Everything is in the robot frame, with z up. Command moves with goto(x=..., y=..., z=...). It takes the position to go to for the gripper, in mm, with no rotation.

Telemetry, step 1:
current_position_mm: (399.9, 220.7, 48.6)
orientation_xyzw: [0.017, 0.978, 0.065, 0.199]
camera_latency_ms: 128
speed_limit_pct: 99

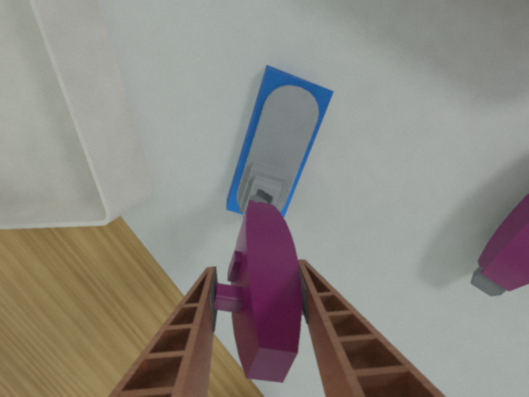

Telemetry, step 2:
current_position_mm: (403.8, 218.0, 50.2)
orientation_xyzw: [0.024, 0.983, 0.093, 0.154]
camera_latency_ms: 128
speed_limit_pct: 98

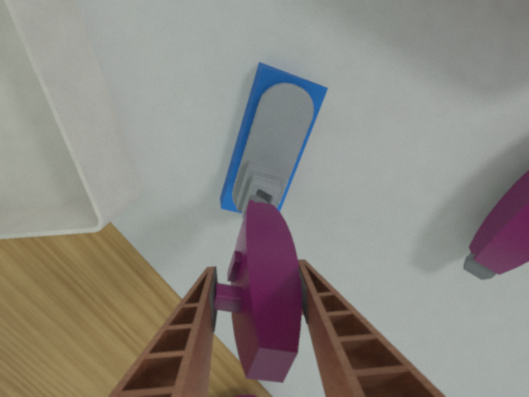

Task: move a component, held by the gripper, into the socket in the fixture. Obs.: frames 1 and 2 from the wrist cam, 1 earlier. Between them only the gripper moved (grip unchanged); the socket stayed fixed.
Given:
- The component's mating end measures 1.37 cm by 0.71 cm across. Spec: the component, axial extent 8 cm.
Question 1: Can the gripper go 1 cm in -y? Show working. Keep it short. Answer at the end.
Now at (403.8, 218.0, 50.2)
Move by (0.0, -10.0, 0.0)
x: 403.8 + 0.0 = 403.8
y: 218.0 - 10.0 = 208.0
z: 50.2 + 0.0 = 50.2
So: goto(x=403.8, y=208.0, z=50.2)

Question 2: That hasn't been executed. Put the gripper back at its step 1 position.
goto(x=399.9, y=220.7, z=48.6)
